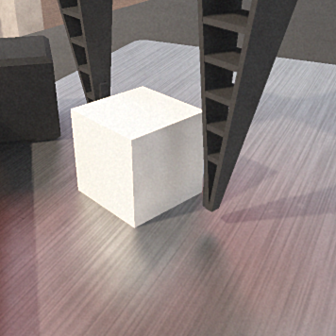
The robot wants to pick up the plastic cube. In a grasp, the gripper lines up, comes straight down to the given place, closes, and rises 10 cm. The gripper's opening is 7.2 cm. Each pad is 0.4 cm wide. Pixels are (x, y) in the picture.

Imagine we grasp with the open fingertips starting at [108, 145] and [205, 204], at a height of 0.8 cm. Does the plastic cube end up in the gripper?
Yes.
